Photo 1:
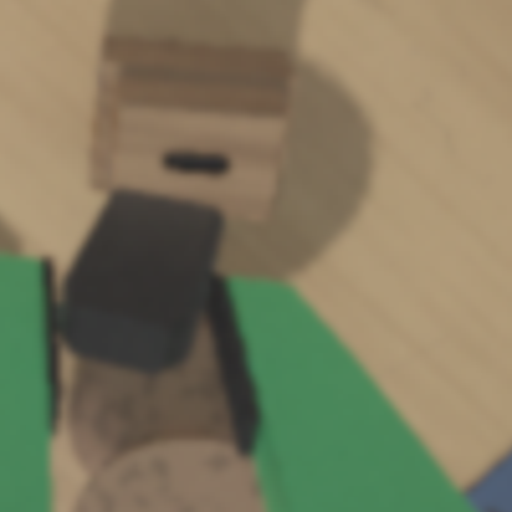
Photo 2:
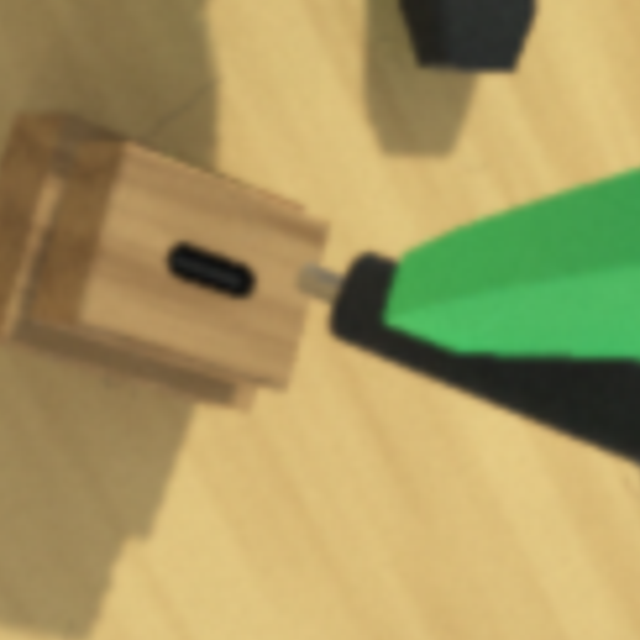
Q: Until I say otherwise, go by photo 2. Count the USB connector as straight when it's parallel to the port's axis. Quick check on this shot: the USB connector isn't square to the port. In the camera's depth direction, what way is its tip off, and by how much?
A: Toward the camera, 10°
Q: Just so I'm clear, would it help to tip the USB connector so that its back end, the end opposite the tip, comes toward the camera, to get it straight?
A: Yes
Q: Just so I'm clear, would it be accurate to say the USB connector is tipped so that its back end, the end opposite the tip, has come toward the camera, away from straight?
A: No
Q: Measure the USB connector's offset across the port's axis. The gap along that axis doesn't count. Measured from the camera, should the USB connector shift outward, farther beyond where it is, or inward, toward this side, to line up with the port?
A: Inward
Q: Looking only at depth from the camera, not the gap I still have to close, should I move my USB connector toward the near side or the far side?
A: Toward the near side.
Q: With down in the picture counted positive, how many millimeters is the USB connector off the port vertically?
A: 0.7 mm
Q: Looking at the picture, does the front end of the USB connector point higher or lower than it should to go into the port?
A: higher
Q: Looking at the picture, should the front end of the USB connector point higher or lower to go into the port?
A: lower
